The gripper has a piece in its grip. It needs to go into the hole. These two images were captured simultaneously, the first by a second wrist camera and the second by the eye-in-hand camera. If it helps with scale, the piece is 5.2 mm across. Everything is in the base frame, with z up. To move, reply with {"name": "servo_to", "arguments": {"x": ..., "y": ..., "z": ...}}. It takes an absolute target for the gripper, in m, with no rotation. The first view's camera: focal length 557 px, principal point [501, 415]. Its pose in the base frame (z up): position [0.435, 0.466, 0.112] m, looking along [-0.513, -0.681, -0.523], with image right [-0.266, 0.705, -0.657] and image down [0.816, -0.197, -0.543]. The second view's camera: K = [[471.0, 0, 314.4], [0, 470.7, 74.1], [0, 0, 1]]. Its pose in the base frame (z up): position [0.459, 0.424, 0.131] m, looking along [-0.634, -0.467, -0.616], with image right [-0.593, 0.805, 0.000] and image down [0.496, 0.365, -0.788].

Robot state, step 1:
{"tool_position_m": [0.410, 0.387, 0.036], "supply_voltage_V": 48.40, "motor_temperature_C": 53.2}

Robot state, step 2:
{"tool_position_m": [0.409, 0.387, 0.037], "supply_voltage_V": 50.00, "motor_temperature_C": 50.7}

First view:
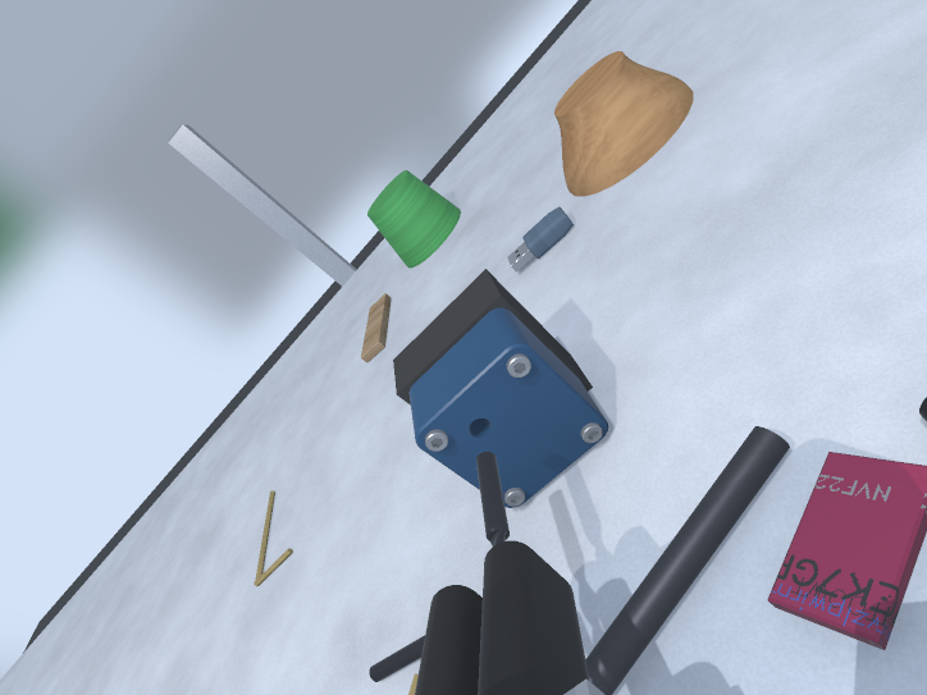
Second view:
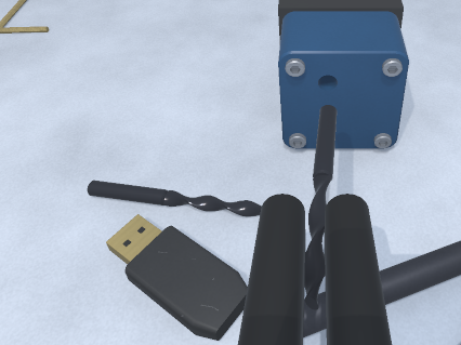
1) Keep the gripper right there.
{"name": "servo_to", "arguments": {"x": 0.409, "y": 0.387, "z": 0.037}}
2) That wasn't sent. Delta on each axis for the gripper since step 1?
[-0.001, 0.000, 0.001]
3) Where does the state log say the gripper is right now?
[0.409, 0.387, 0.037]
